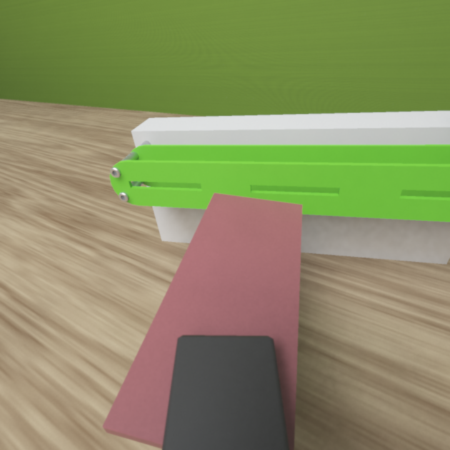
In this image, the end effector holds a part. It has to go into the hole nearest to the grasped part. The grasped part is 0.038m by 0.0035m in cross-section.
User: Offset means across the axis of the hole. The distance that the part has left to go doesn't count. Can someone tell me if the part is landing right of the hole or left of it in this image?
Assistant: It's landing left of it.
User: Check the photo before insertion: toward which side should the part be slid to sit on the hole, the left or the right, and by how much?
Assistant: The right, 14.8 mm
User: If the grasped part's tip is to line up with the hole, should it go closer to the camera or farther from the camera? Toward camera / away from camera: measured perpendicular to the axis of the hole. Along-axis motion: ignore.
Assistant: Closer
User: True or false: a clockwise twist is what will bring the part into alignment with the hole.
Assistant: False
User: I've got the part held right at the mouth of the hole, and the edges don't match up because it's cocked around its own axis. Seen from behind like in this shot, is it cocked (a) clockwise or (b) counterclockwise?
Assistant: a
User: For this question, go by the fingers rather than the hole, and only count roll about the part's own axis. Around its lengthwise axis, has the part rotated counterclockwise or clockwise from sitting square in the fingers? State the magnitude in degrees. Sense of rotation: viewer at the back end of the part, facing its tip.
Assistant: 0.0 degrees
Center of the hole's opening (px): (293, 190)
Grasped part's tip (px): (256, 201)
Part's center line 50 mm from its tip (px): (233, 292)
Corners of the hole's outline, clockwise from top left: (250, 184), (339, 187), (338, 196), (250, 192)
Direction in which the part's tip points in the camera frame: [0.22, -0.61, 0.76]
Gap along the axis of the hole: 10.7 mm
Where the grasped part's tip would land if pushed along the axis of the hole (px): (260, 189)
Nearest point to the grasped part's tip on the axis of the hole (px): (292, 203)
